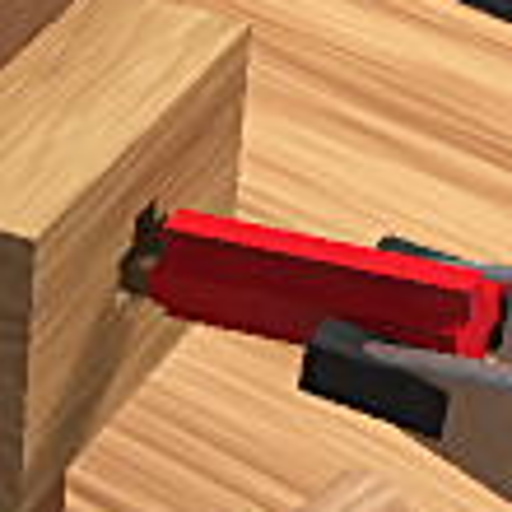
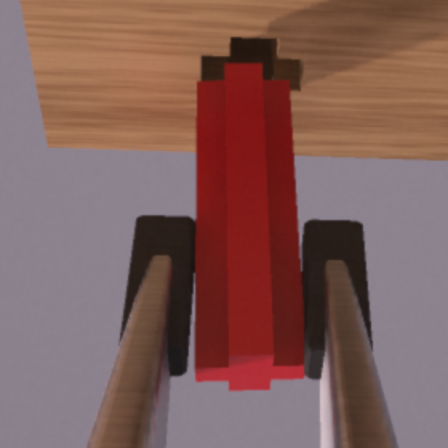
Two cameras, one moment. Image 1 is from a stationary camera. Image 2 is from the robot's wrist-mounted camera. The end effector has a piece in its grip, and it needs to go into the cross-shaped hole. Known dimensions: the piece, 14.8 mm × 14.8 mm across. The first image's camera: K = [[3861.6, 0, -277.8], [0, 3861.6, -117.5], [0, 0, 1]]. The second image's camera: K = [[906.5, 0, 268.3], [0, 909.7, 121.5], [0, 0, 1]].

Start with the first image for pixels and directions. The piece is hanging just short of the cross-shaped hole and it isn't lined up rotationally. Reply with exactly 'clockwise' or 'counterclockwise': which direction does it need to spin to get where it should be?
clockwise
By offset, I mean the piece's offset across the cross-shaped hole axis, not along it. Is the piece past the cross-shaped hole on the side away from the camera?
Yes
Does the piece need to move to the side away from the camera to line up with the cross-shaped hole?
No
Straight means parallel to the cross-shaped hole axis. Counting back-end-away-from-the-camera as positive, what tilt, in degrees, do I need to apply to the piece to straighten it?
5 degrees
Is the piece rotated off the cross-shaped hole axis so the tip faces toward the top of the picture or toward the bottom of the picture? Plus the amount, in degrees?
down, 4 deg
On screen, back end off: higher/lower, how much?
Higher, 4°
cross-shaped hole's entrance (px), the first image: (142, 257)
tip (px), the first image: (172, 261)
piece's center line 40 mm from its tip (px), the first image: (434, 319)
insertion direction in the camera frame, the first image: [-0.87, -0.23, 0.44]
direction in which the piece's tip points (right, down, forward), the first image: [-0.85, -0.15, 0.51]
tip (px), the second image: (243, 90)
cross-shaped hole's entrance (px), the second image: (252, 73)
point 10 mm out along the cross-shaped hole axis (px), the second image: (252, 121)
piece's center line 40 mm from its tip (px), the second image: (249, 328)
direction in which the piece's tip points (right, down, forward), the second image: [-0.04, -0.84, 0.55]
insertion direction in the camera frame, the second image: [-0.01, -0.78, 0.63]
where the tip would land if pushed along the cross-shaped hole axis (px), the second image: (243, 72)
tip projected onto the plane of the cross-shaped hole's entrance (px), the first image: (146, 254)
